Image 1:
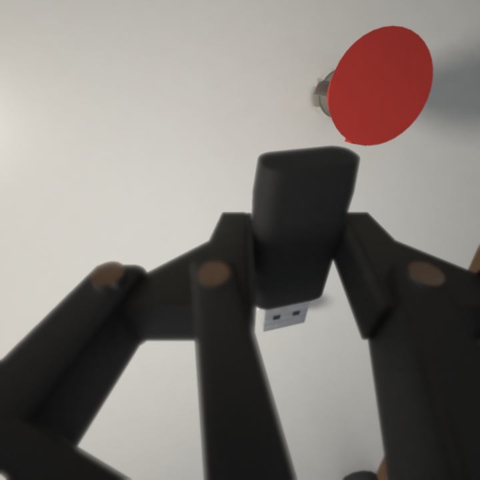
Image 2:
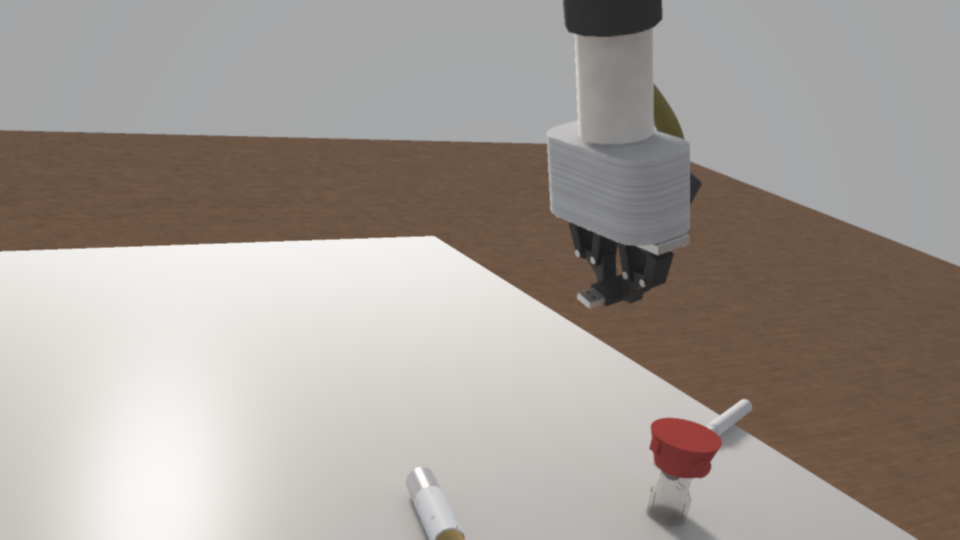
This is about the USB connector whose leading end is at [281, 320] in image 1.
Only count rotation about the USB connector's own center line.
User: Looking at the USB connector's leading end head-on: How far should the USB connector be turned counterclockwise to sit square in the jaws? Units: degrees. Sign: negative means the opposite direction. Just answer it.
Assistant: 14

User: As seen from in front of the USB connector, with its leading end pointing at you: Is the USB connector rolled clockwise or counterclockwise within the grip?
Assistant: Clockwise

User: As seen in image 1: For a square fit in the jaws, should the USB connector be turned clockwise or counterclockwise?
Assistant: Clockwise

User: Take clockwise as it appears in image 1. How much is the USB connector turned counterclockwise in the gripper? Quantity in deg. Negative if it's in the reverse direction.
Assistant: 14
